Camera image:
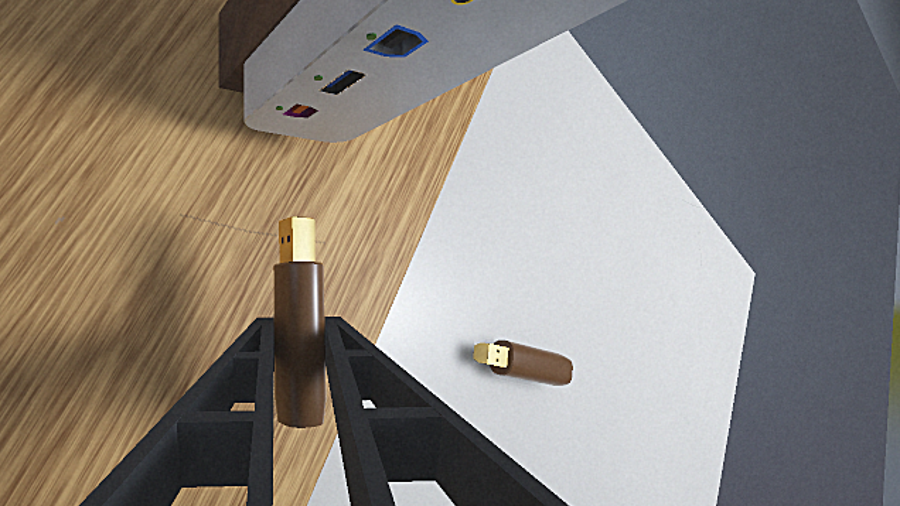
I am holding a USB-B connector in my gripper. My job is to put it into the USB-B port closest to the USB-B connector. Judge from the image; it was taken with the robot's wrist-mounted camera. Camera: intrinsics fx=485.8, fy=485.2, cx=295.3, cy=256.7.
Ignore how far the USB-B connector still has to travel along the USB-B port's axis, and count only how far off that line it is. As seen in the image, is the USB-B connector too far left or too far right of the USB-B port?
Too far left
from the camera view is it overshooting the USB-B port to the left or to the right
to the left
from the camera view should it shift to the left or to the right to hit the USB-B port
to the right
